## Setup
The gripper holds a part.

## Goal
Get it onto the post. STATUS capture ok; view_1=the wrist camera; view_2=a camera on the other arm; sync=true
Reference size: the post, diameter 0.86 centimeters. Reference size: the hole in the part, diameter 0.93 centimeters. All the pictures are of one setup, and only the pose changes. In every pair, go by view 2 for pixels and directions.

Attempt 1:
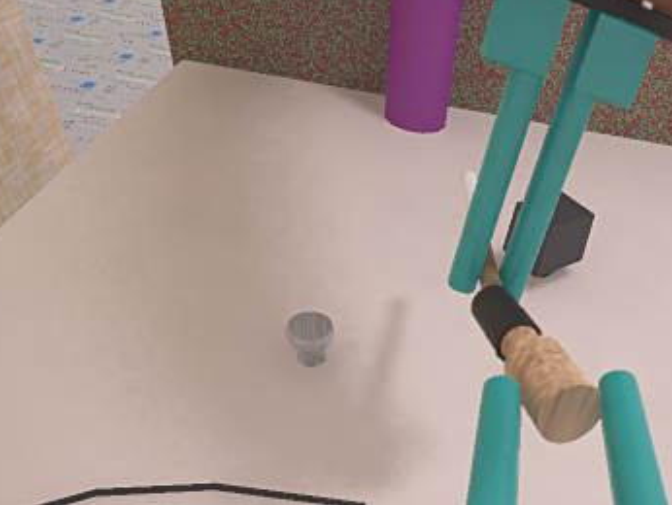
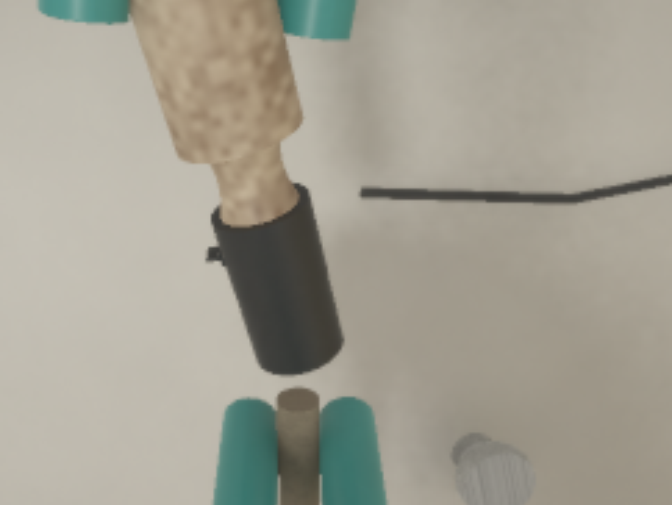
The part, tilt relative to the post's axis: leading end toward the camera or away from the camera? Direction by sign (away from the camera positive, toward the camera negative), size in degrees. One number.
4
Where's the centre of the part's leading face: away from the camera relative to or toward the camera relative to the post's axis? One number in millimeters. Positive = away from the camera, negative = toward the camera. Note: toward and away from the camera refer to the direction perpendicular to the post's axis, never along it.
2
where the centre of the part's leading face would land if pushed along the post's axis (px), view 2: (300, 393)
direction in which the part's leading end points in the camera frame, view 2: [0.27, 0.78, 0.57]

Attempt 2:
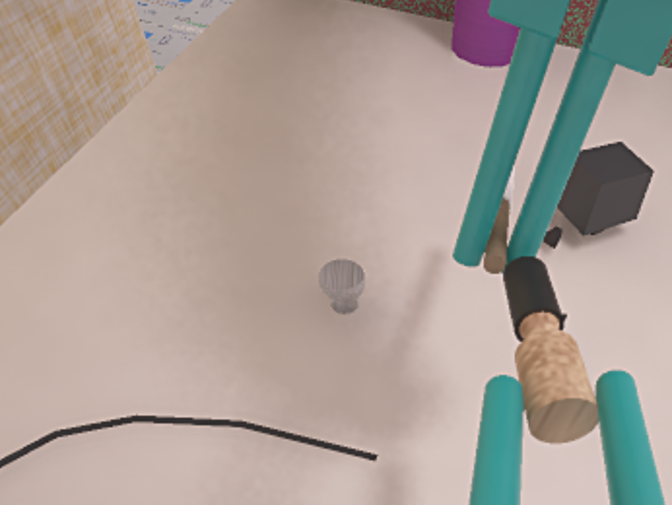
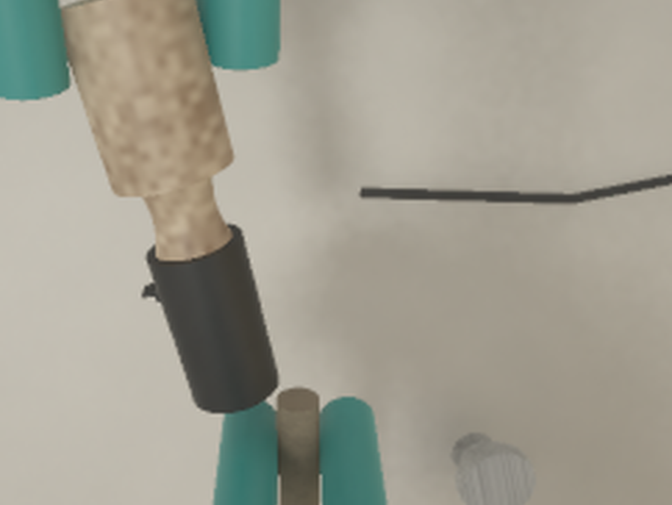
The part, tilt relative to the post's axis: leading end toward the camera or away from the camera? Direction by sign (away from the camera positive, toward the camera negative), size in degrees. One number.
-2
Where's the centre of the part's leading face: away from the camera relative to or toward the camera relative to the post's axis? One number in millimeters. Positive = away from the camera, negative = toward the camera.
-2
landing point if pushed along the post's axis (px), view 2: (237, 406)
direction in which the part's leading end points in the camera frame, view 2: [0.25, 0.84, 0.49]

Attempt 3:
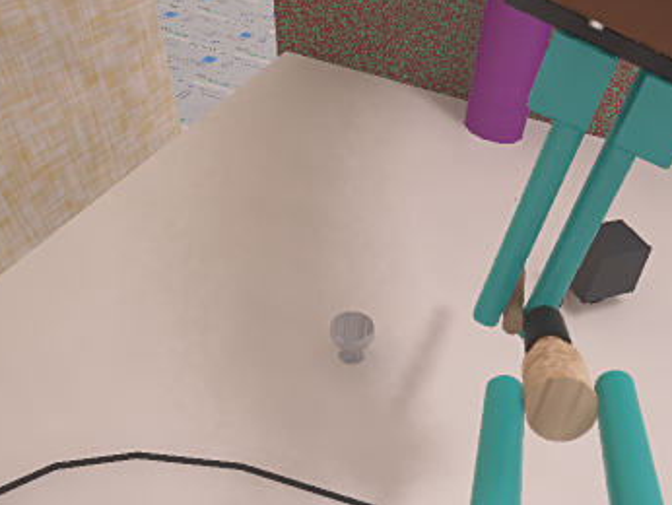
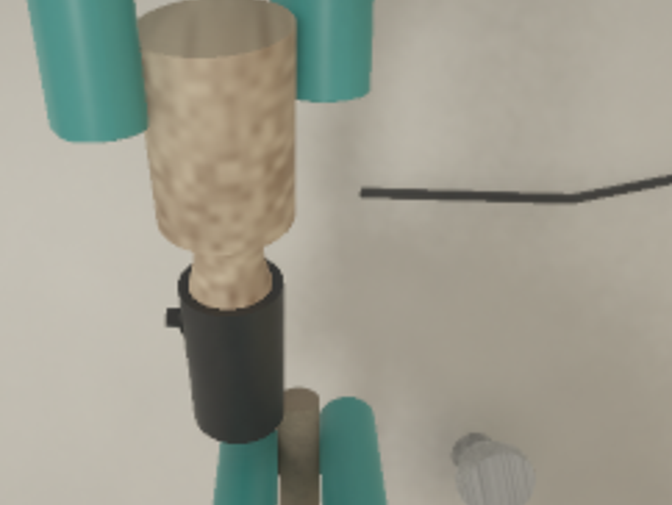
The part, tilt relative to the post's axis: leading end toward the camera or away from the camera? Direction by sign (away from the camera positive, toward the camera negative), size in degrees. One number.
11
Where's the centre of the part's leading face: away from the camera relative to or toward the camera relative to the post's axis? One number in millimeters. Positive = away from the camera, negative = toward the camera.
-6
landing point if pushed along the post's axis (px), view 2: (239, 419)
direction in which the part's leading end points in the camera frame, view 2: [0.05, 0.72, 0.69]

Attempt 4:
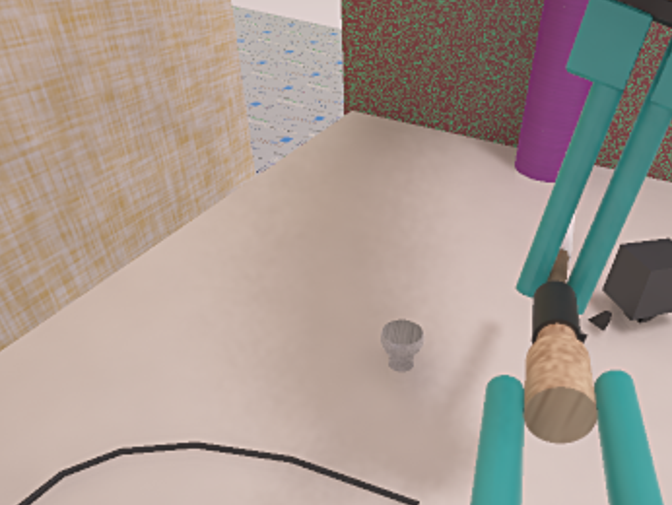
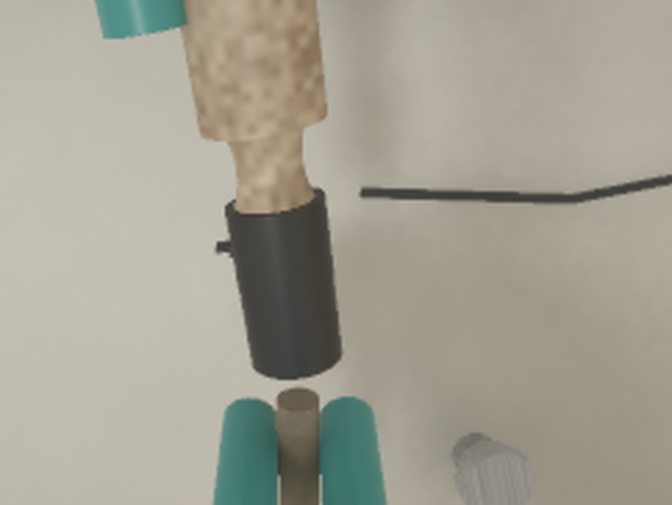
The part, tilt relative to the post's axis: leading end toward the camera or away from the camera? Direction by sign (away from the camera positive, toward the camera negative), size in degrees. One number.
-5
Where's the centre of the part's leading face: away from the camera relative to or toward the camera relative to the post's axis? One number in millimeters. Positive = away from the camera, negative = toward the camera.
-1
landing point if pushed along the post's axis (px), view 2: (297, 403)
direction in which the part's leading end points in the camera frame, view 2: [0.16, 0.87, 0.46]

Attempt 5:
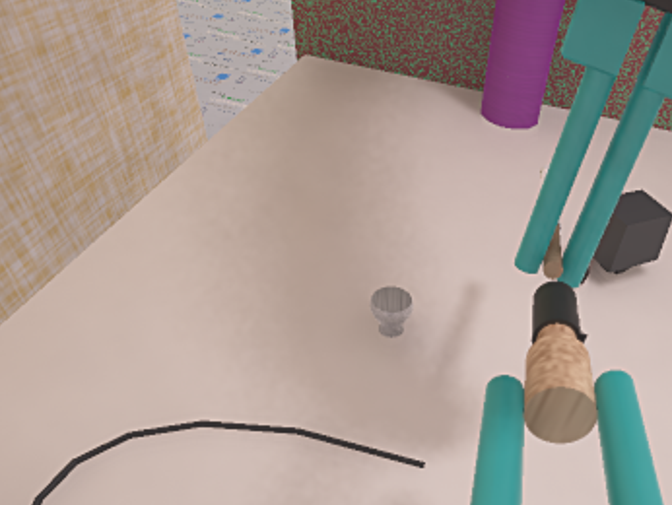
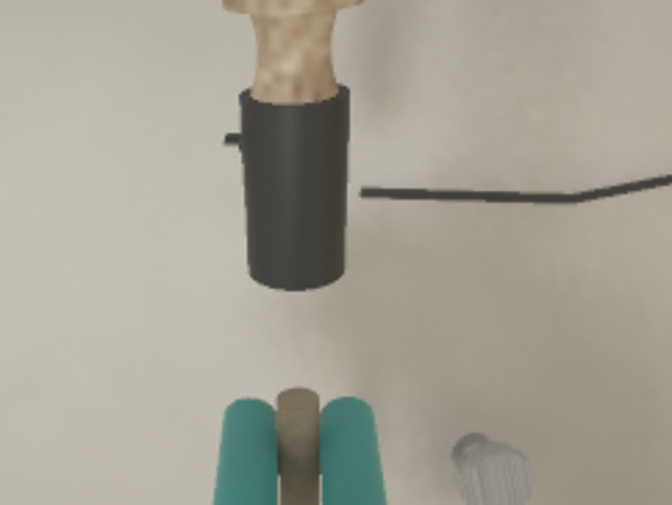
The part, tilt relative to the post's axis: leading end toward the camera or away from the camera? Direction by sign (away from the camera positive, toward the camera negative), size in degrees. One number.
0
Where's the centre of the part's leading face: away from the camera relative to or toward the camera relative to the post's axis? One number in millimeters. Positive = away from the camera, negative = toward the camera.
0
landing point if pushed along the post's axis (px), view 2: (297, 399)
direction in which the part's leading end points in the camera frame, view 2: [0.06, 0.84, 0.54]
